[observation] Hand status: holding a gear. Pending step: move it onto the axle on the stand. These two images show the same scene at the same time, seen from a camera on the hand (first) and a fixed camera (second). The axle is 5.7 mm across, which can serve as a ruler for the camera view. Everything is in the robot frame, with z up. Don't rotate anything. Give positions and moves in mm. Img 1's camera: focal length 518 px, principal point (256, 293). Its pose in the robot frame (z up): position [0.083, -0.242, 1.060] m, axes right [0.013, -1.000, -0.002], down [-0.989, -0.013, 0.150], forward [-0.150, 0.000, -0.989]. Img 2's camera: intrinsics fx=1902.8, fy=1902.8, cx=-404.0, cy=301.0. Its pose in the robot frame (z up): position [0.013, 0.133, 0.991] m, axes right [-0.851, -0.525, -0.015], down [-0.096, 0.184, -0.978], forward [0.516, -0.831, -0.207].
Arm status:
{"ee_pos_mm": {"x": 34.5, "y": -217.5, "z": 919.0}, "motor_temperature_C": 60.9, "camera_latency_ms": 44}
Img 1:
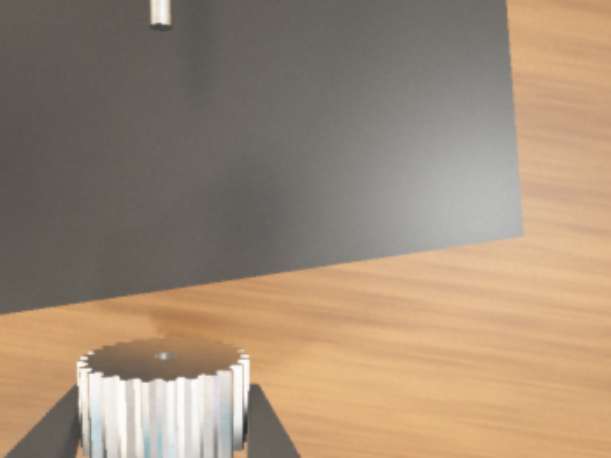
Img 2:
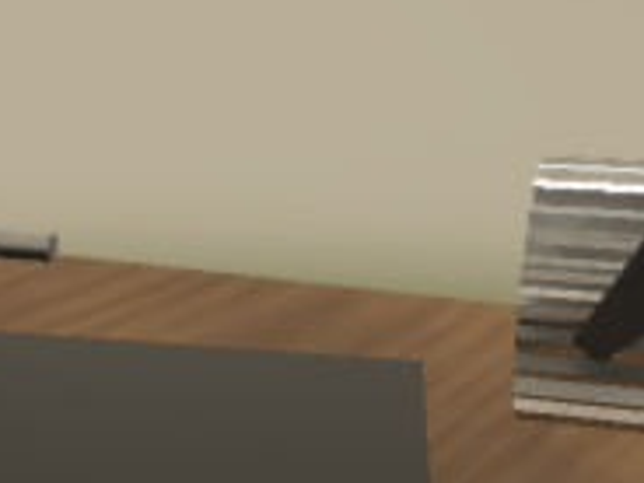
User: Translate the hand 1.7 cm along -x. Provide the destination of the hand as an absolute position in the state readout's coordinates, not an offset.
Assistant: {"x": 17.5, "y": -217.5, "z": 919.0}
